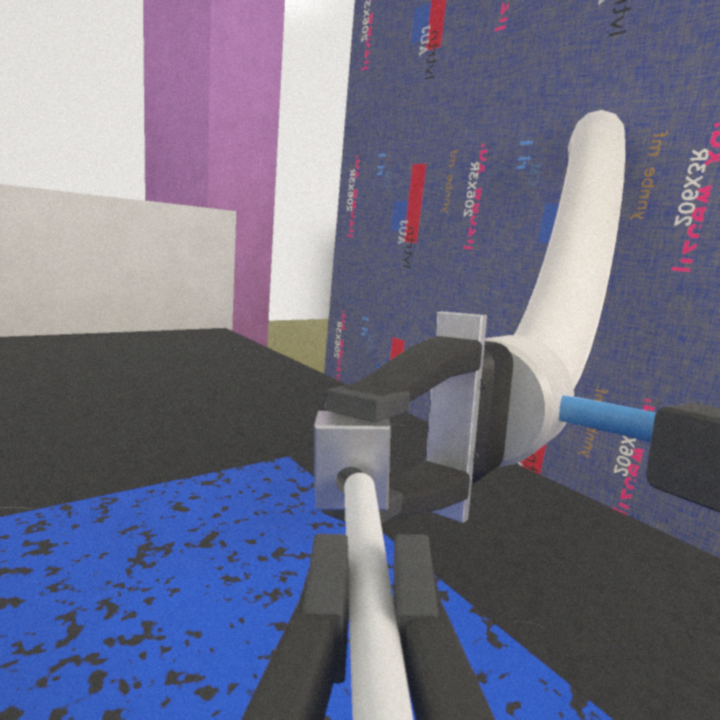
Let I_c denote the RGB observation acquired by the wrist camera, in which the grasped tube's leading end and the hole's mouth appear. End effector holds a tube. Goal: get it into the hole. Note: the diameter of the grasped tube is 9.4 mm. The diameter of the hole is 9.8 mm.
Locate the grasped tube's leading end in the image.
[359, 486]
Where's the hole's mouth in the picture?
[350, 480]
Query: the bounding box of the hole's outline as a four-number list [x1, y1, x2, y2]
[335, 466, 365, 494]
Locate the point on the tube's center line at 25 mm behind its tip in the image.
[363, 529]
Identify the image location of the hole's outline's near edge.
[351, 466]
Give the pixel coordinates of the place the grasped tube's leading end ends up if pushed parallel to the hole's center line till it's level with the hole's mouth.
[359, 480]
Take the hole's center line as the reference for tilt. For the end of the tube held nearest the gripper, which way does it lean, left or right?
right
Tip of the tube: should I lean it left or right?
Right.
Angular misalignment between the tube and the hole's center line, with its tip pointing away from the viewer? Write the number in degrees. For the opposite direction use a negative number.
0
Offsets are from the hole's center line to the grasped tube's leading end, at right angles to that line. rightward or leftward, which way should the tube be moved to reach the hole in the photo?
leftward
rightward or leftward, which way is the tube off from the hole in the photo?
rightward
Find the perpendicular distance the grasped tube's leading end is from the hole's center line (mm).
3
